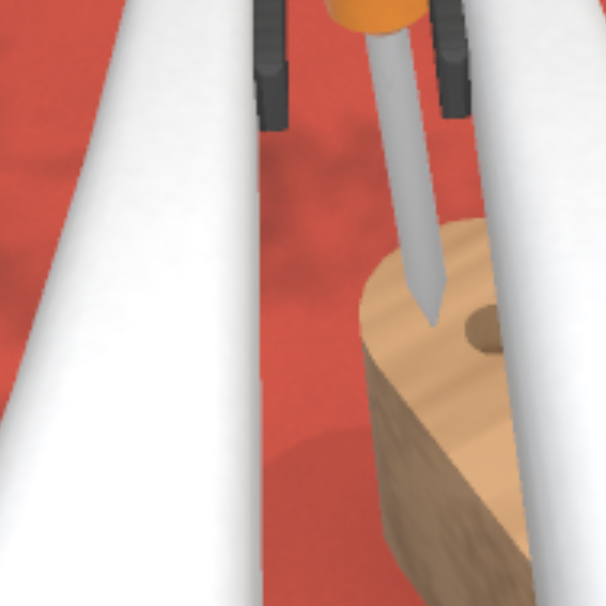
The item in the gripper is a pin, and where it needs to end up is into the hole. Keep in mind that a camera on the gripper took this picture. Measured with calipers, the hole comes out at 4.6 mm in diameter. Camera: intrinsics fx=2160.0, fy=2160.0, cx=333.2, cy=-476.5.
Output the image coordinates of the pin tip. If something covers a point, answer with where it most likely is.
[433, 324]
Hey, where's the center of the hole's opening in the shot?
[495, 329]
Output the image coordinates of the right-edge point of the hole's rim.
[525, 327]
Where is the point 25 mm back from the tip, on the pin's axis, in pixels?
[388, 41]
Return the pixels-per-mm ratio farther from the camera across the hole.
11.0
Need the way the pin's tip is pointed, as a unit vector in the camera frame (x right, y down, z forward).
[0.14, 0.89, 0.44]
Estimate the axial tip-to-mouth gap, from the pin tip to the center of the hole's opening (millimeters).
10 mm
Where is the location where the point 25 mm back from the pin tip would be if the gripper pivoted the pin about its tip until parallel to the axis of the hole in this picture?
[410, 54]
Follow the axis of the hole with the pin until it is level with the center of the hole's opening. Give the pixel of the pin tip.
[441, 419]
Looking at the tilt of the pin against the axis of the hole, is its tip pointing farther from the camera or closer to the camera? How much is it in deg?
Closer, 3.2°
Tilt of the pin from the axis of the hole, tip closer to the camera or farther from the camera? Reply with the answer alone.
Closer
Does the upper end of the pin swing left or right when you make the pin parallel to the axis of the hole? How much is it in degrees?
Right, 3.1°
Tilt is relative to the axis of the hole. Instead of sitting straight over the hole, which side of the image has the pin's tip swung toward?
Right
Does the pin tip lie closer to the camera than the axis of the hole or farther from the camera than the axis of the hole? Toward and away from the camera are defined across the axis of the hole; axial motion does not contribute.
Closer
